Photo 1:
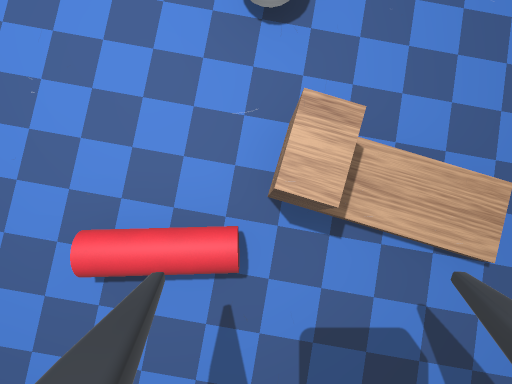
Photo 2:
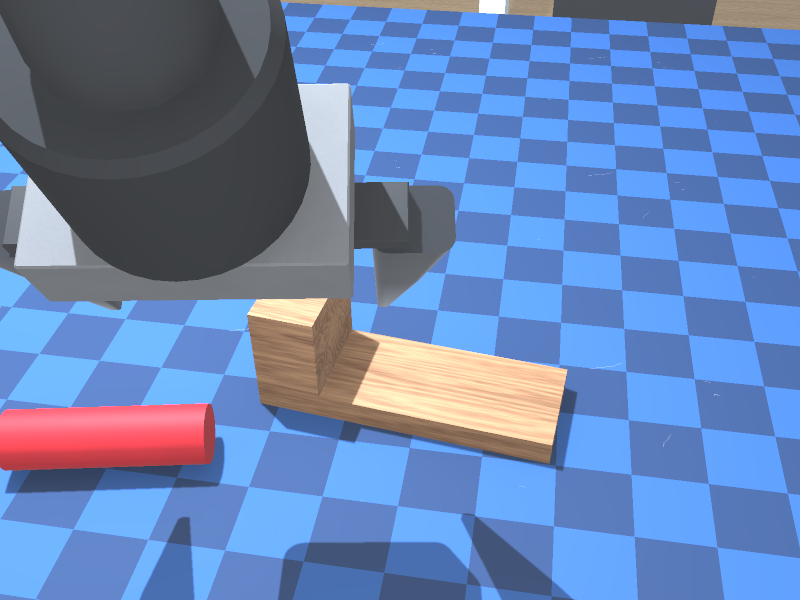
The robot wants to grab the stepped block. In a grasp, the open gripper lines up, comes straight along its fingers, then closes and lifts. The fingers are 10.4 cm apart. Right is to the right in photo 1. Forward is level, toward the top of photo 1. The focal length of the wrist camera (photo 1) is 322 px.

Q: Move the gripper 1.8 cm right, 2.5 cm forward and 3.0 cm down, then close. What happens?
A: The fingers miss it, and close on air.
